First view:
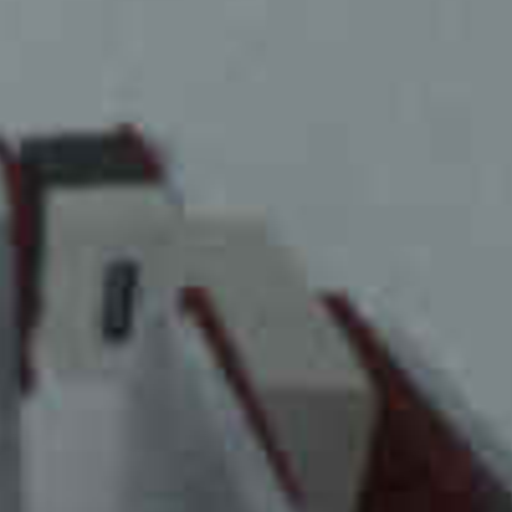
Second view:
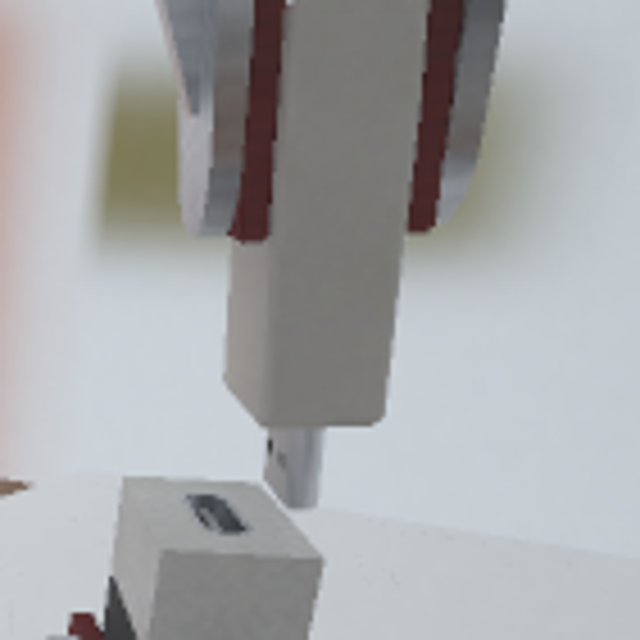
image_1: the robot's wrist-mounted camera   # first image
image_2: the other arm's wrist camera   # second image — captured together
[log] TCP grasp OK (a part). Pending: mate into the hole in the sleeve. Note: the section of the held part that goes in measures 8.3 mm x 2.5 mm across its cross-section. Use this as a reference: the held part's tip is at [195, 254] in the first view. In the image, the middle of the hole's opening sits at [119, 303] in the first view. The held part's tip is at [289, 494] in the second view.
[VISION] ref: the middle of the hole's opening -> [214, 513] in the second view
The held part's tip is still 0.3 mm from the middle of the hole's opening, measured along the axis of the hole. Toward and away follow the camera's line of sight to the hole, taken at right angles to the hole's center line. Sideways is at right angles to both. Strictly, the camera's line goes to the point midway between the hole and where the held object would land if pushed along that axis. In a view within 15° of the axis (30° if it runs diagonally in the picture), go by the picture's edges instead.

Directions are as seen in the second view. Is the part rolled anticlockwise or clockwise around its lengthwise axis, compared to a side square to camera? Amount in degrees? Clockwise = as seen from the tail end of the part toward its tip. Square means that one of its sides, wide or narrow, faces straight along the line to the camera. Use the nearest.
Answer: anticlockwise, 15 degrees
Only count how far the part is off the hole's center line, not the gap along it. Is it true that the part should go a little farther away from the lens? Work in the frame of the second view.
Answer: No
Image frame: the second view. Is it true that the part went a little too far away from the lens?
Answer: Yes
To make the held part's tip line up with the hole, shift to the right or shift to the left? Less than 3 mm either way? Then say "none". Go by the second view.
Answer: left
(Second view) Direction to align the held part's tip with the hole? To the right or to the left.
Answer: left
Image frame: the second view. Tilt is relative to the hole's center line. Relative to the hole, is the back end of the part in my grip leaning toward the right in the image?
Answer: No
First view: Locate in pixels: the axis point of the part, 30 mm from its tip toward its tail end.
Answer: [286, 443]
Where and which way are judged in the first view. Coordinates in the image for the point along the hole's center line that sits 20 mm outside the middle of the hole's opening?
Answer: [186, 422]
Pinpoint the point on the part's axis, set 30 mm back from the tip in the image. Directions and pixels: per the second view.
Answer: [325, 64]
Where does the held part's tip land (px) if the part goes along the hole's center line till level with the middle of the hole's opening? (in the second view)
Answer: [288, 497]
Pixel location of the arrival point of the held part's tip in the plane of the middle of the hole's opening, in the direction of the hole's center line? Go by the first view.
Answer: [194, 252]
